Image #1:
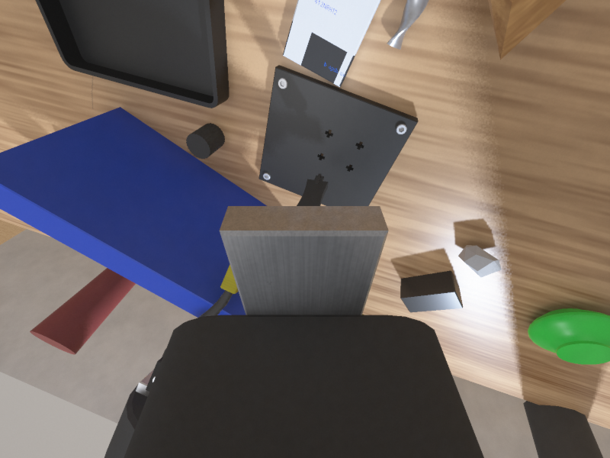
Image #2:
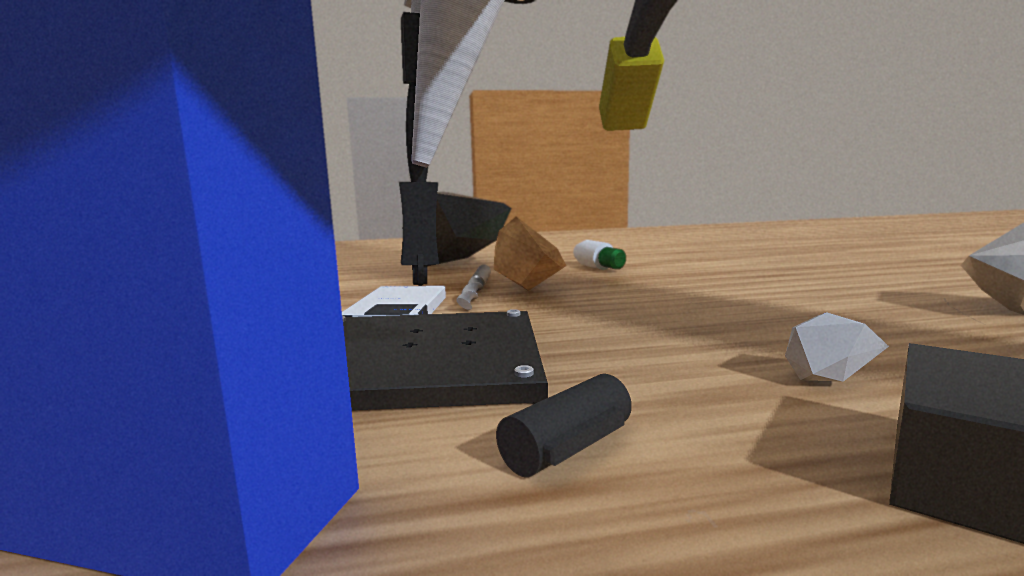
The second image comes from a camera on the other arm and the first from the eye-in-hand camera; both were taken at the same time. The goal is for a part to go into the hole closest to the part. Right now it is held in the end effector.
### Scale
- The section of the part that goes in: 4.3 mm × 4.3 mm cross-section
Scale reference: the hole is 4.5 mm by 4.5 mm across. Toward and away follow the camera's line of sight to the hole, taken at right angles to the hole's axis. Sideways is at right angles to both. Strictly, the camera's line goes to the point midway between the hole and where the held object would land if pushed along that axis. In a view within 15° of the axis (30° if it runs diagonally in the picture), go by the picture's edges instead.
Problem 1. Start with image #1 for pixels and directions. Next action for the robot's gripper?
Tilt the part's rear end 3° to the left, pivoting on its leading end. Turn it 15° clockwise, as seen from its rear end. Move the part 0.004 m to the left. Then slide it straight in.
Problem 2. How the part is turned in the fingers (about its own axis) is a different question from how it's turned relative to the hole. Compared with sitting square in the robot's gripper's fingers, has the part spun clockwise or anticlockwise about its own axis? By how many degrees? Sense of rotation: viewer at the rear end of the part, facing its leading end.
Can't tell exactly from this view: somewhere between 18° clockwise and 17° anticlockwise. I'd look again from closer, or from another side.
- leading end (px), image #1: (319, 176)
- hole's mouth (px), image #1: (321, 156)
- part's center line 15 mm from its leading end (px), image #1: (313, 193)
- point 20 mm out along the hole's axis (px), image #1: (312, 173)
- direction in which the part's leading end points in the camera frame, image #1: [0.24, -0.68, 0.70]
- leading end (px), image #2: (420, 284)
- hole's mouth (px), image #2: (409, 344)
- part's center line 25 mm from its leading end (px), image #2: (418, 198)
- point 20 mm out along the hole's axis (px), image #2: (405, 280)
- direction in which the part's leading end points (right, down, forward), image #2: [-0.03, 0.97, 0.24]
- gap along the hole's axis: 0.019 m
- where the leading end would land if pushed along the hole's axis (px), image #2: (423, 345)
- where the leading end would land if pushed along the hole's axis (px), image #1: (327, 160)
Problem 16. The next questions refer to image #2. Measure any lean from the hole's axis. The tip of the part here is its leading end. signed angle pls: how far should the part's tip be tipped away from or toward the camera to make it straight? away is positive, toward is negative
-2°
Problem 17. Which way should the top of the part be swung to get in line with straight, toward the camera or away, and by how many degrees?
Away from the camera, 2°
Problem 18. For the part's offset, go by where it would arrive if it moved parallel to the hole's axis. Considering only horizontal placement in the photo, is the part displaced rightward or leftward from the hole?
It's displaced rightward.
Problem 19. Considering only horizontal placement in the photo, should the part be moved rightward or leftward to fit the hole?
It should be moved leftward.
